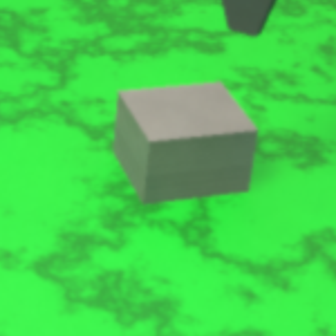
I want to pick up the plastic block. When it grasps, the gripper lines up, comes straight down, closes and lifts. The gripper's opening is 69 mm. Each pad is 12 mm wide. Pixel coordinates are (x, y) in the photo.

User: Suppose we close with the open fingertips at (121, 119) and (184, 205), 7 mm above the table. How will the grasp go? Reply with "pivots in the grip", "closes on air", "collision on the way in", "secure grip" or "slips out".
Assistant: secure grip
